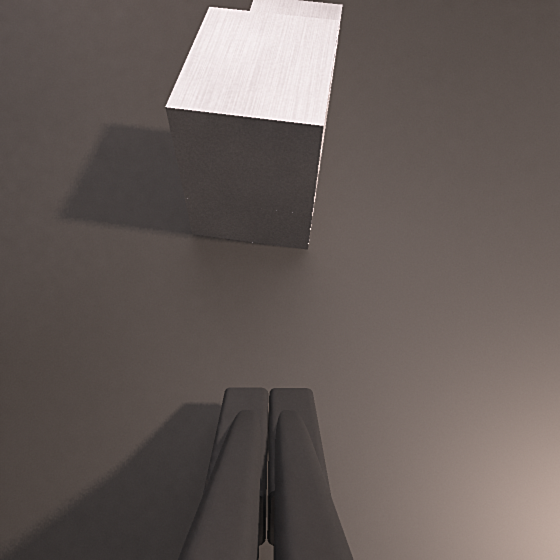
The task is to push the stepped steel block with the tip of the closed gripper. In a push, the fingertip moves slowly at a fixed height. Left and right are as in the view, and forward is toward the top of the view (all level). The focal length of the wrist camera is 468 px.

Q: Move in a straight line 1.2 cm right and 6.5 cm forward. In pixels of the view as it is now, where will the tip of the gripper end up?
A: [310, 196]

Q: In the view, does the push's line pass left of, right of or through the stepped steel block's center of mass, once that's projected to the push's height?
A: Right of it

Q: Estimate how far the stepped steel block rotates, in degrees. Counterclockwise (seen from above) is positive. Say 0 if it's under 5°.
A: 7
